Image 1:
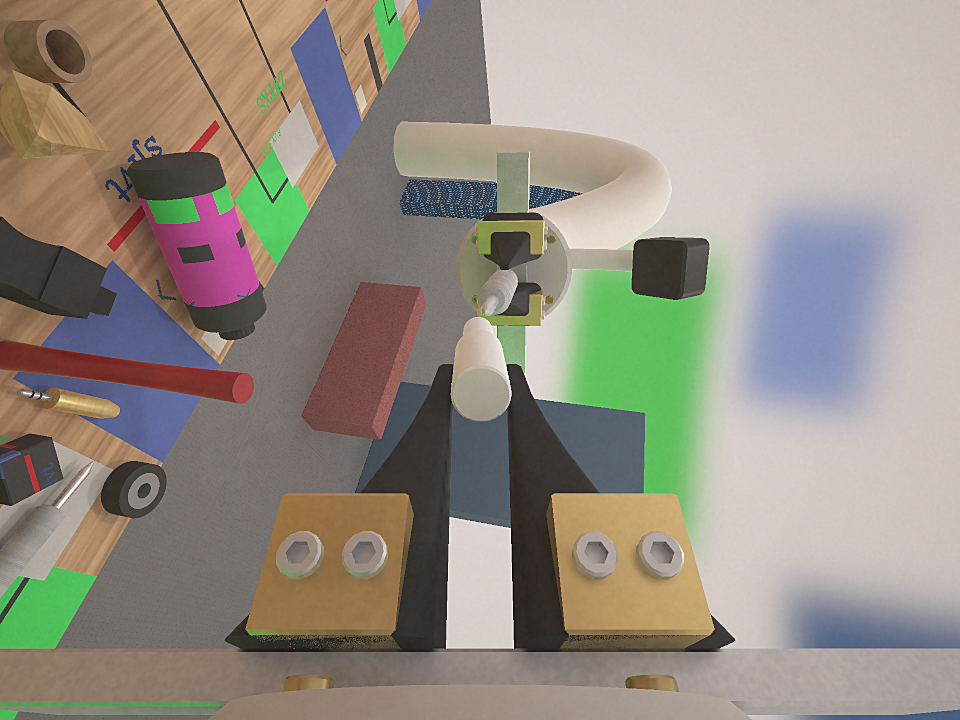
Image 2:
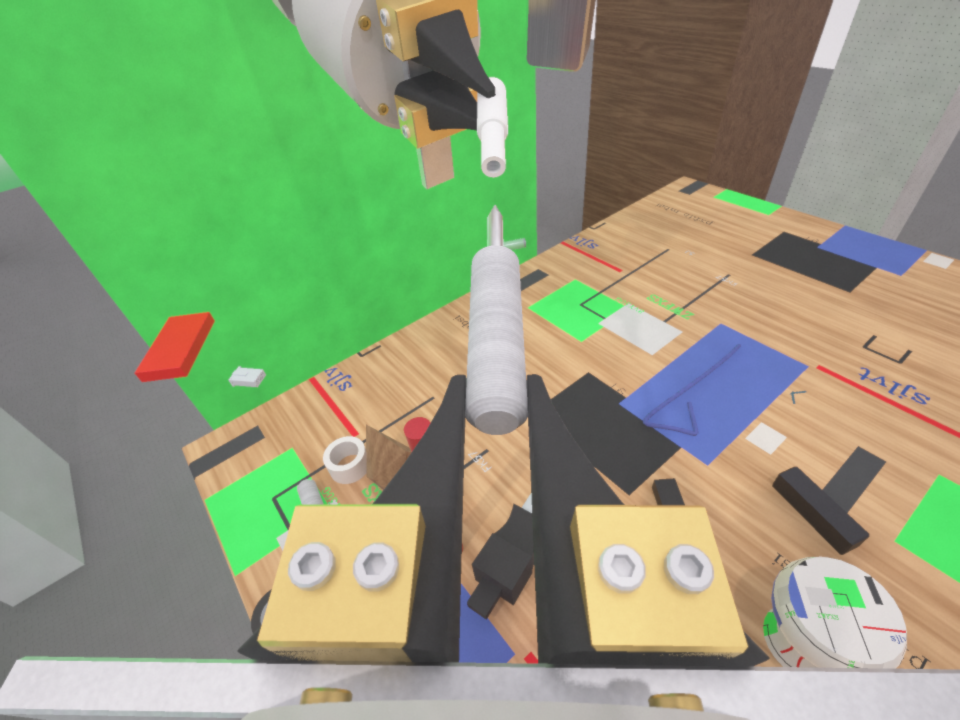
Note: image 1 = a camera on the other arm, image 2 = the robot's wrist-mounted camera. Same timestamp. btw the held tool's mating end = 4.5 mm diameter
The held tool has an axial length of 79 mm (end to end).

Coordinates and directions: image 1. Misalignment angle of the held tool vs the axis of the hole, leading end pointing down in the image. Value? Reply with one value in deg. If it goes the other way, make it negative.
-1
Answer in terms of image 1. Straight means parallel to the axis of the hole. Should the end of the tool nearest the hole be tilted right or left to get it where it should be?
right
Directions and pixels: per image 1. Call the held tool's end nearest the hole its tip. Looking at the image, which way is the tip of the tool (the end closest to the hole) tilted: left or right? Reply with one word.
left
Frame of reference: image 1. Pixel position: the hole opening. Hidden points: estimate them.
(477, 331)
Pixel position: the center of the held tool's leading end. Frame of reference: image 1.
(484, 313)
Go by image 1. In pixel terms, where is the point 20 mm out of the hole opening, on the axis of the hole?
(477, 315)
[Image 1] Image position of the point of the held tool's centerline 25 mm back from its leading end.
(492, 300)
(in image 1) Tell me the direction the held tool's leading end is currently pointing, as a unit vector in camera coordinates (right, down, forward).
[-0.13, 0.29, -0.95]
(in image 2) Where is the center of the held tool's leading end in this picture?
(494, 206)
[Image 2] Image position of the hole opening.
(493, 166)
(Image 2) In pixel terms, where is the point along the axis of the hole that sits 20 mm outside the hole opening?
(494, 206)
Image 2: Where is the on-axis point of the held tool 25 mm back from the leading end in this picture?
(495, 255)
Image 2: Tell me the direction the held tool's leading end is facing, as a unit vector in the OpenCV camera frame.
[0.02, -0.75, 0.66]
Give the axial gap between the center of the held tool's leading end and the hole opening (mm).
22.8
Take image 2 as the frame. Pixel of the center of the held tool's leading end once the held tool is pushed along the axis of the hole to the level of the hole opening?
(493, 160)
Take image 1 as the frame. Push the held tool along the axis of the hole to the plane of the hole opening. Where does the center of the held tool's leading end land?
(486, 330)
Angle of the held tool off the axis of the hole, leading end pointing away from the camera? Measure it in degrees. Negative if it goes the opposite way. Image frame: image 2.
9
